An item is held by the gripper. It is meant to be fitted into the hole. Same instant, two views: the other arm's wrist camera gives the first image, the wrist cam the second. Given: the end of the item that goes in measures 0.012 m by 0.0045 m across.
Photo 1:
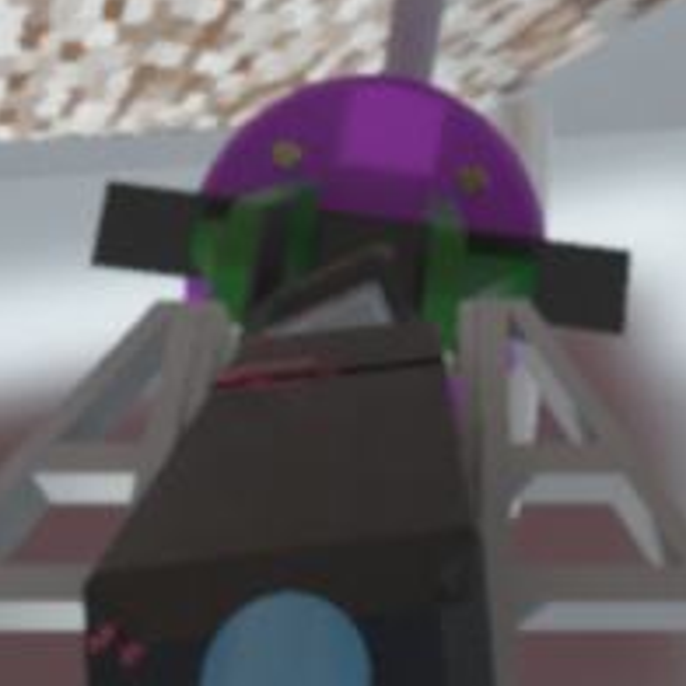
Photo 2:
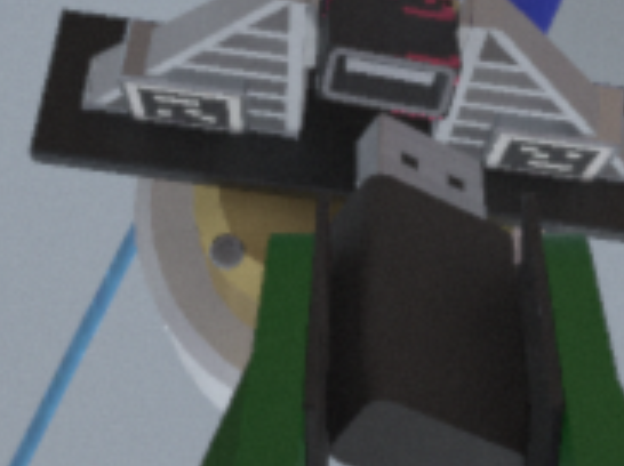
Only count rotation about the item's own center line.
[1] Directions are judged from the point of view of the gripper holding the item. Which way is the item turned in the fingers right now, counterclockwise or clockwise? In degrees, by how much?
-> clockwise, 31°

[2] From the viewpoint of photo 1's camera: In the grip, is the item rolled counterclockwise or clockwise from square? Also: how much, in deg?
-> counterclockwise, 31°

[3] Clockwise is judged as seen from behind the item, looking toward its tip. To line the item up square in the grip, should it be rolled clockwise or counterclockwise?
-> counterclockwise
